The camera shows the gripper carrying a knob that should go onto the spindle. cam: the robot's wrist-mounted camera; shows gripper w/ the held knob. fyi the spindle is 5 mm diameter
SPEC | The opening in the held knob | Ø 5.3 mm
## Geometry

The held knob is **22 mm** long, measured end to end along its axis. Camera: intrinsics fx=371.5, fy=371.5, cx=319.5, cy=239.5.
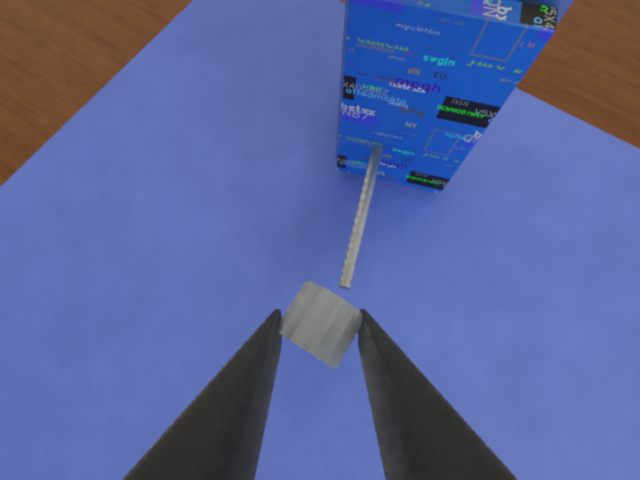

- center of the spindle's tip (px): (344, 288)
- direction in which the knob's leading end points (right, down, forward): [0.53, -0.81, 0.26]
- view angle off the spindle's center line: 79°
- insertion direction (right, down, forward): [0.25, -0.92, 0.30]
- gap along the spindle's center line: 6.7 mm
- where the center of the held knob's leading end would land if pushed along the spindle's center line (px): (338, 283)
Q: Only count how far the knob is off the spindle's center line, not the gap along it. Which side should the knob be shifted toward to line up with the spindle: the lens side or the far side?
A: the far side
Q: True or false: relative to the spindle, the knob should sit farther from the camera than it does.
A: True
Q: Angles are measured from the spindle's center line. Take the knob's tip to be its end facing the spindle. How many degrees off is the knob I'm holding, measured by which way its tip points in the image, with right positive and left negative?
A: 17°
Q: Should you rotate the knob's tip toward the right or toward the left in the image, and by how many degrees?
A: Toward the left, 17°
